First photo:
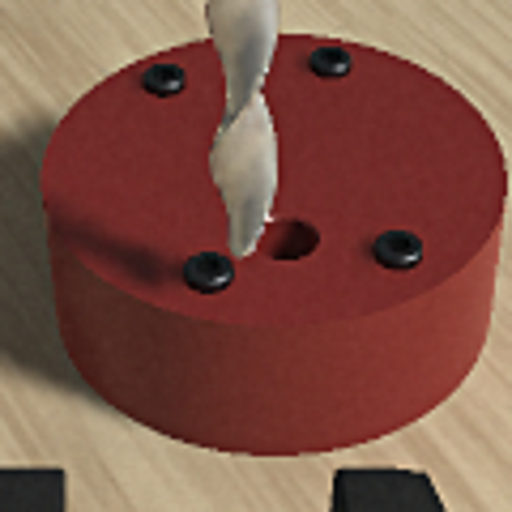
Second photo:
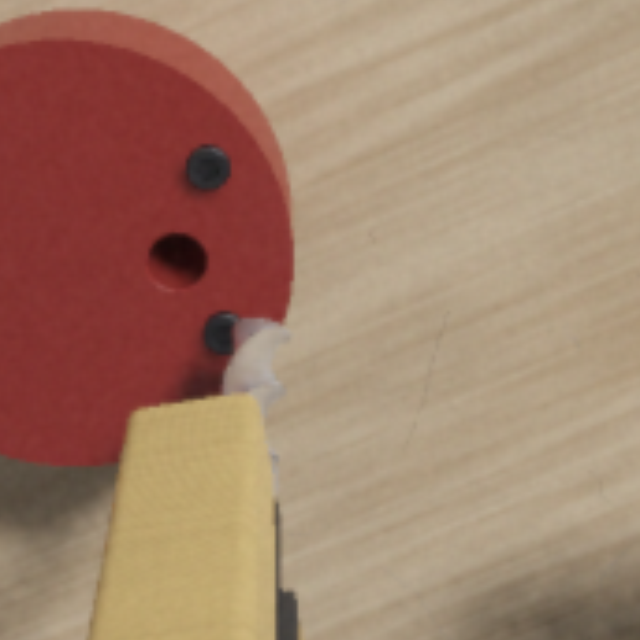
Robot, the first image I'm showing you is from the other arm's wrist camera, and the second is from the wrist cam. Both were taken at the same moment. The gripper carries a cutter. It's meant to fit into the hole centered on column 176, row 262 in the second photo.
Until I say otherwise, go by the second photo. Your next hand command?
Tilt the cutter's rear end 3 degrees right, pivoting on its leading end. Shift the cutter 12.7 mm left and 5.2 mm to the near side. Then push it straight in.
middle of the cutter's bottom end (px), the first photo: (244, 236)
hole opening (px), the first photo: (284, 237)
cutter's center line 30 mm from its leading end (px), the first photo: (242, 23)
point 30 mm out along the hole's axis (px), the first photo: (286, 48)
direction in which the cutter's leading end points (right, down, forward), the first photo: [0.04, 0.71, 0.70]
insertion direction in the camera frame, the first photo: [0.04, 0.67, 0.74]
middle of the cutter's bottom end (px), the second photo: (262, 331)
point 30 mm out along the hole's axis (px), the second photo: (165, 337)
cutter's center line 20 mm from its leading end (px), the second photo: (254, 385)
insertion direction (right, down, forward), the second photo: [0.00, -0.32, 0.95]
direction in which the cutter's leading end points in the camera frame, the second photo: [0.05, -0.32, 0.95]
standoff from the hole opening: 11.2 mm
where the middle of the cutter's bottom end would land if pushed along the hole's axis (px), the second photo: (262, 304)
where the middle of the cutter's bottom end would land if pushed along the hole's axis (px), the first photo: (244, 304)
